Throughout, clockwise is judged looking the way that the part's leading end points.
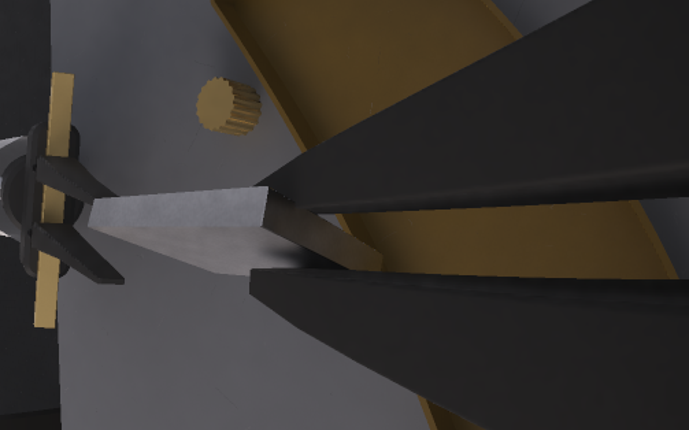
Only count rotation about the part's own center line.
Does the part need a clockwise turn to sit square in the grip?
no

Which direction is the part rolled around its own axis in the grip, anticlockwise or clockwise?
clockwise
